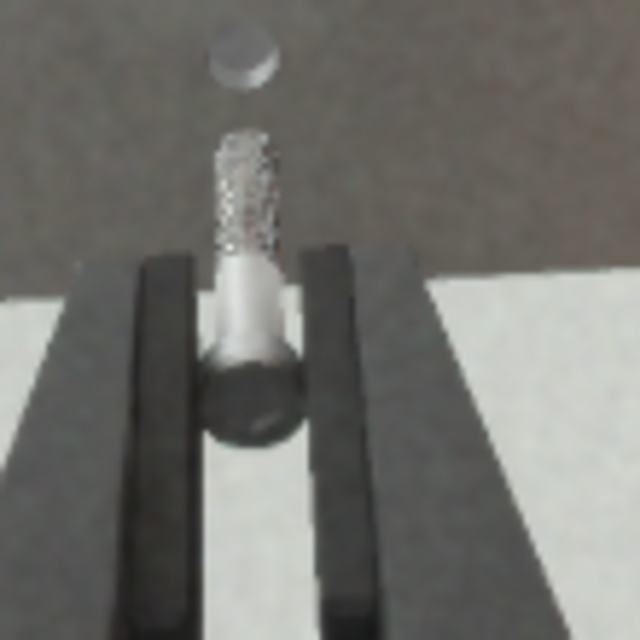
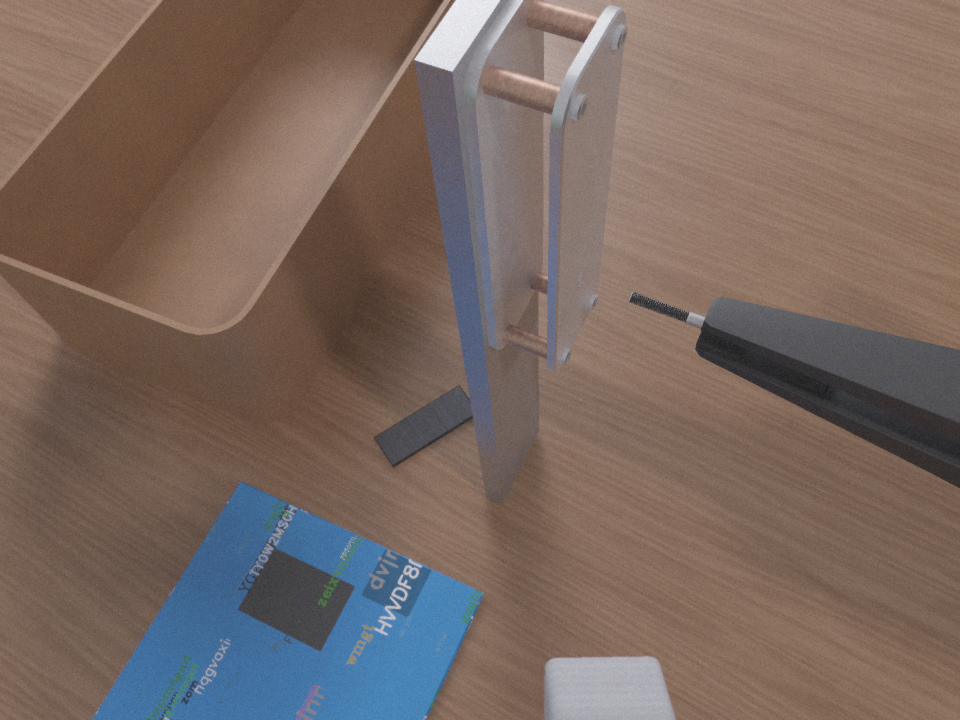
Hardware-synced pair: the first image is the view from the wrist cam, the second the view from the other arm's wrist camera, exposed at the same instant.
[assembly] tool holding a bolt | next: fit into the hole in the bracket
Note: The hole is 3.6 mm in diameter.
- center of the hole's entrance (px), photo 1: [241, 56]
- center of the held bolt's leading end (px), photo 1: [245, 156]
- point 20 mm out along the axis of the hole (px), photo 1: [245, 216]
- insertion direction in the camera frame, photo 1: [-0.14, -0.42, 0.90]
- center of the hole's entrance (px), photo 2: [579, 278]
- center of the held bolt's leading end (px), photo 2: [630, 296]
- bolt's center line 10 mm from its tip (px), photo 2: [671, 311]
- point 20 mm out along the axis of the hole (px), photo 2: [660, 307]
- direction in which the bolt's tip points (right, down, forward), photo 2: [-0.90, -0.36, 0.25]
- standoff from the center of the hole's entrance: 12.9 mm
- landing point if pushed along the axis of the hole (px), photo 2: [579, 278]
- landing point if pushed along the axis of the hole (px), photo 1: [242, 57]
